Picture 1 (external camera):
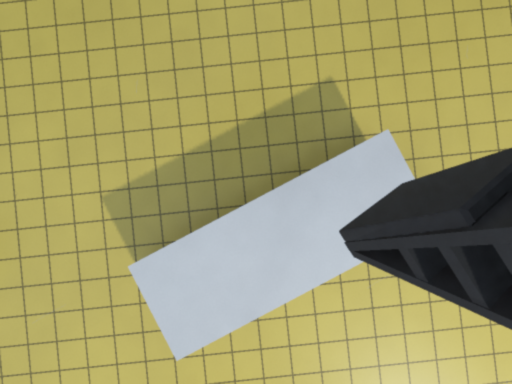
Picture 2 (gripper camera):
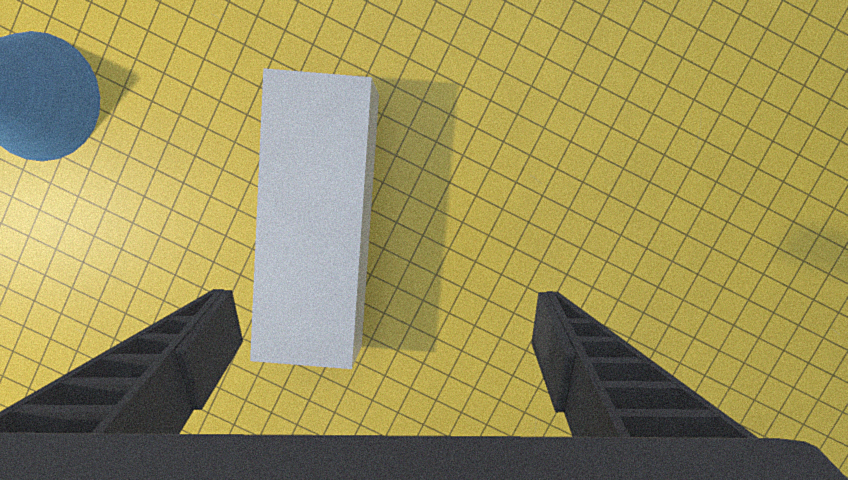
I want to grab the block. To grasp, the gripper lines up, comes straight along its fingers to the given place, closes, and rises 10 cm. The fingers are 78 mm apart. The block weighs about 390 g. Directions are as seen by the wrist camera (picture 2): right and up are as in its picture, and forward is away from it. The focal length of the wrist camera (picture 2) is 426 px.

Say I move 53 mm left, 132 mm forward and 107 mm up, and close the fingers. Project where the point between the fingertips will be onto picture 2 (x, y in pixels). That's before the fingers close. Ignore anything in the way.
(314, 88)

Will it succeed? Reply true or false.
false

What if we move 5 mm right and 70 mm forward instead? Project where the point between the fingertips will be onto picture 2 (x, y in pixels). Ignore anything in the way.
(411, 287)

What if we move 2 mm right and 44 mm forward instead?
(401, 295)

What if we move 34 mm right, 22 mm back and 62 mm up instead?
(536, 46)

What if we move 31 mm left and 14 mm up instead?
(267, 262)

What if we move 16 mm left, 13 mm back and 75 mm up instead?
(313, 5)

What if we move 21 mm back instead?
(377, 334)

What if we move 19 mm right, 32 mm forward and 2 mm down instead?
(449, 305)
